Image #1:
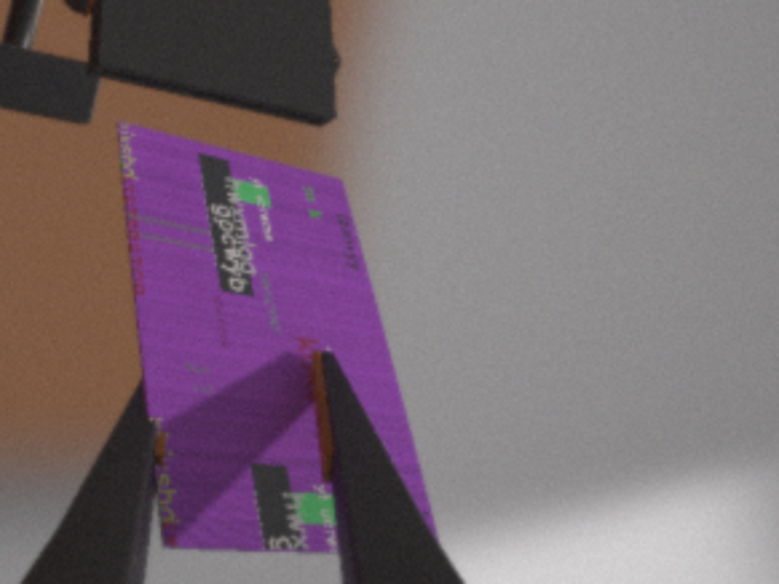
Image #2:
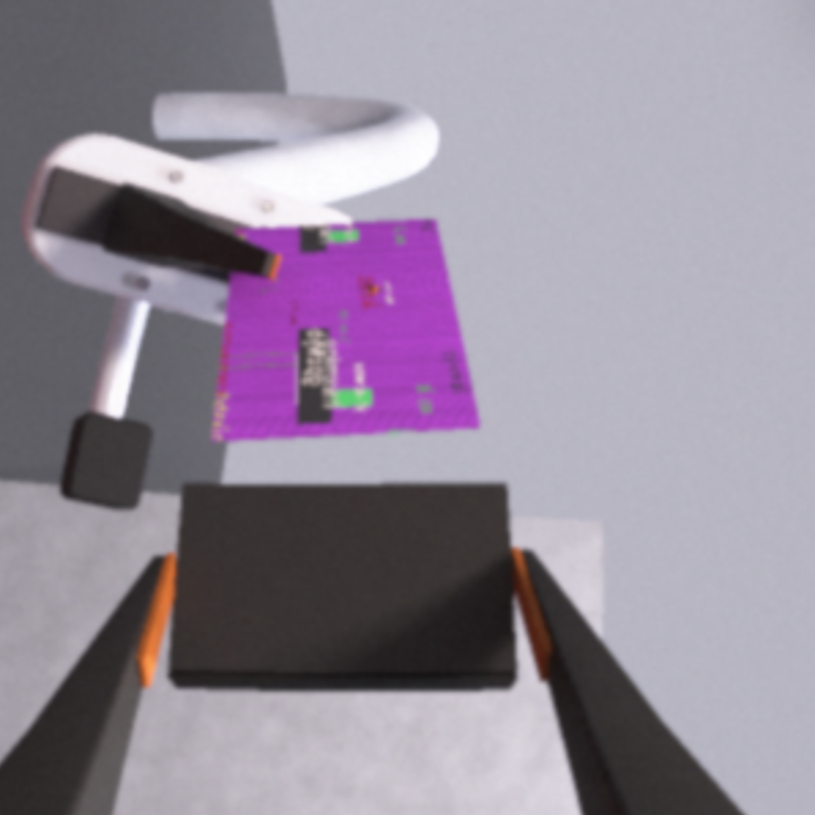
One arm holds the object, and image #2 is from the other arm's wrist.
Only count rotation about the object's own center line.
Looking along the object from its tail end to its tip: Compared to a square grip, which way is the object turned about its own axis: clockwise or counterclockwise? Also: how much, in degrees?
Clockwise, 30 degrees

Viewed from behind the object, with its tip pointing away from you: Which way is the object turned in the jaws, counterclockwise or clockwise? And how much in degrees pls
Clockwise, 30 degrees

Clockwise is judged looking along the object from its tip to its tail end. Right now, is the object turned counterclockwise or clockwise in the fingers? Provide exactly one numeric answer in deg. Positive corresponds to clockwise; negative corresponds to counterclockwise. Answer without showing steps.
-30
